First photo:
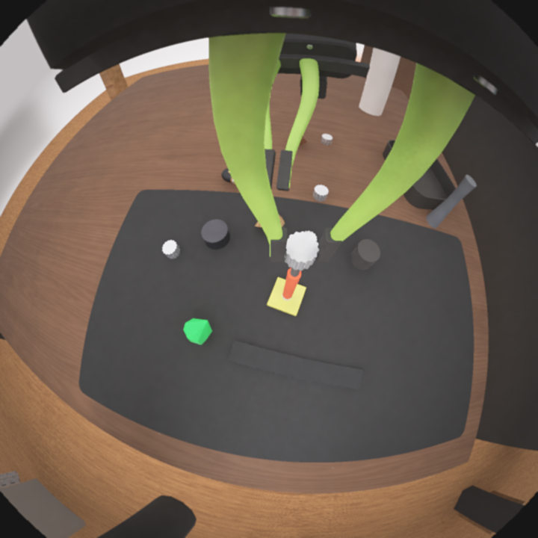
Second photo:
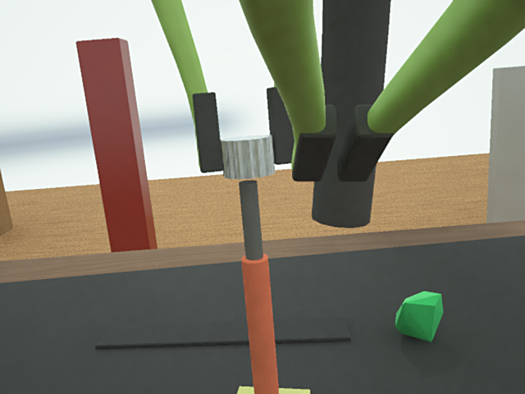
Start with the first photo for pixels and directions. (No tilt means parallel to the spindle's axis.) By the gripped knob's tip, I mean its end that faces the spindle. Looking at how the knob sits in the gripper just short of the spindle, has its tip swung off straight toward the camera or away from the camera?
Its tip has swung 2° away from the camera.

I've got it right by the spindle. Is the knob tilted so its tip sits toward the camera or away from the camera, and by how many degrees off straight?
Tip away from the camera, 2°

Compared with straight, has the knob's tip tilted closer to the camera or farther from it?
Farther from the camera.

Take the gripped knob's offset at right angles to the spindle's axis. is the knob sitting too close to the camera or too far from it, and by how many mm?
too close to the camera, 1 mm

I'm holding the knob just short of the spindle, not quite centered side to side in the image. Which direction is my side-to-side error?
Leftward.
